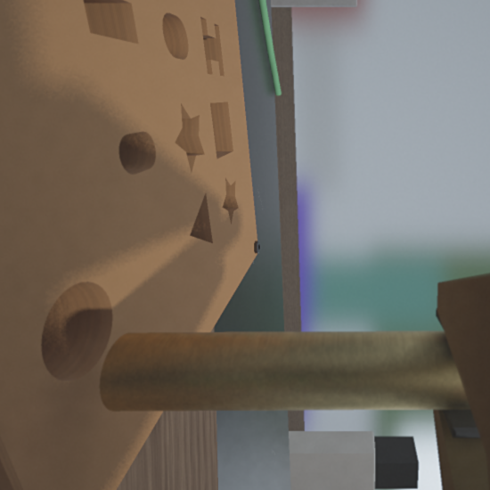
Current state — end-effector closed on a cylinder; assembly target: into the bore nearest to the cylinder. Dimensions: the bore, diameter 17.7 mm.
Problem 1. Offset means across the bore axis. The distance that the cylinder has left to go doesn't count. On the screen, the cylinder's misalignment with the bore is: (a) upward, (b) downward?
(b) downward
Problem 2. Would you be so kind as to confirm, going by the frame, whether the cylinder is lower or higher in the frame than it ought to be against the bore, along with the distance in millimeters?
Lower, 7 mm
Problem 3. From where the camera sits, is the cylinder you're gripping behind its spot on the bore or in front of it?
Behind
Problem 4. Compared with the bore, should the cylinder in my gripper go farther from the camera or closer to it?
It should go closer to the camera.
